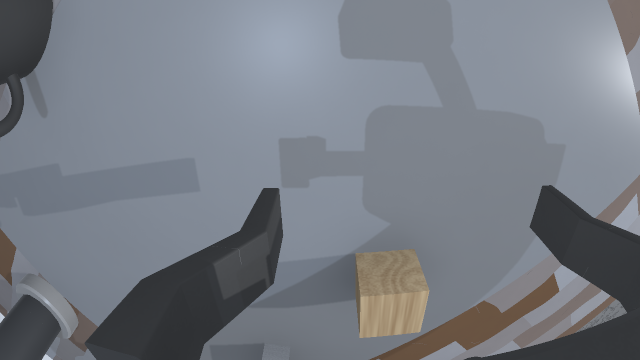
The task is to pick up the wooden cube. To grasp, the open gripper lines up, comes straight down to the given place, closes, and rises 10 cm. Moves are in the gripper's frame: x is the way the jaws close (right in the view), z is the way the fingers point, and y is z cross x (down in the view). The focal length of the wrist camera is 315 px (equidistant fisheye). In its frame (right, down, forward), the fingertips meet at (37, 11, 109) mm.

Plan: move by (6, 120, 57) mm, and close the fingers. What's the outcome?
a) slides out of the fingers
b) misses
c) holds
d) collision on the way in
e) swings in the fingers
c

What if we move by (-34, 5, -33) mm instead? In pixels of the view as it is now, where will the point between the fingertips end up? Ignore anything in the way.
(329, 291)

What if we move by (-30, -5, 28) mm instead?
(338, 167)

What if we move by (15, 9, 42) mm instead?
(426, 183)

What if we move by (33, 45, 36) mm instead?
(451, 246)
